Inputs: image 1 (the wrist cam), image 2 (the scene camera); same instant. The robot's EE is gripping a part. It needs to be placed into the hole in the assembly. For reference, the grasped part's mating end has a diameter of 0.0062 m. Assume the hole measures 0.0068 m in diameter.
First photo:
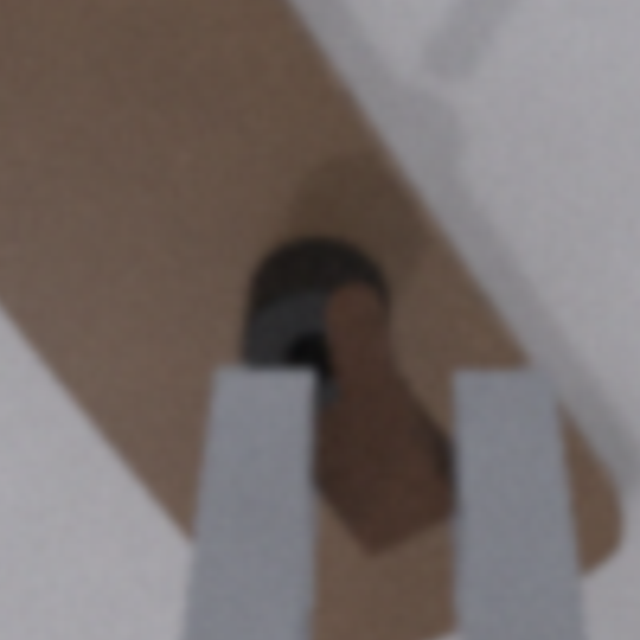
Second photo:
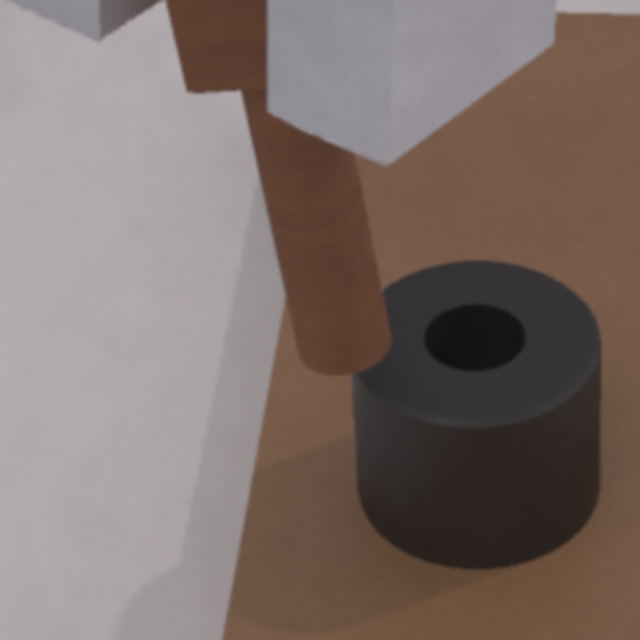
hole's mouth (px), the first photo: (314, 357)
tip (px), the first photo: (354, 310)
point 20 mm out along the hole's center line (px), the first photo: (306, 463)
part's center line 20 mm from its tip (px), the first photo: (373, 407)
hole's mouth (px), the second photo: (474, 337)
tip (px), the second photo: (344, 344)
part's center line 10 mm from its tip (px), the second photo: (319, 224)
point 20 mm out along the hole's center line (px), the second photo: (468, 97)
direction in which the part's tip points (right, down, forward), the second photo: [0.18, 0.77, 0.61]
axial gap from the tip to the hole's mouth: 3 mm
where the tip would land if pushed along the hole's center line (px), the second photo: (346, 378)
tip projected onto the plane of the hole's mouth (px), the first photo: (355, 296)

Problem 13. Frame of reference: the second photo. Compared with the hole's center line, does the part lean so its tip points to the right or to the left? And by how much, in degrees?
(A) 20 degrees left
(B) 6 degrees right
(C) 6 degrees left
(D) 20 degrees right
B

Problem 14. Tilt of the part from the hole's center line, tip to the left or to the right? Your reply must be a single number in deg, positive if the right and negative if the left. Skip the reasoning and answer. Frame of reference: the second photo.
6

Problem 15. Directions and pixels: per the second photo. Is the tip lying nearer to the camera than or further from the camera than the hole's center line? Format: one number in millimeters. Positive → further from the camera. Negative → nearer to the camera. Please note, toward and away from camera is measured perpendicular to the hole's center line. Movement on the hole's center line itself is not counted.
-4

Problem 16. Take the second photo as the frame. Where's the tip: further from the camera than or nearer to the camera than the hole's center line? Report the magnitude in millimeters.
nearer, 4 mm

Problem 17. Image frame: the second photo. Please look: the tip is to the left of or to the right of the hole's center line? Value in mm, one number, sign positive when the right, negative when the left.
-9

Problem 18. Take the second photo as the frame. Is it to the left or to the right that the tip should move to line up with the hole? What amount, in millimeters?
right, 9 mm

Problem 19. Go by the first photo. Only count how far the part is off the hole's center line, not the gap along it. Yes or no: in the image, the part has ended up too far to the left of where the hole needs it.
No

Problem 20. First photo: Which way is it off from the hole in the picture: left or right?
Right
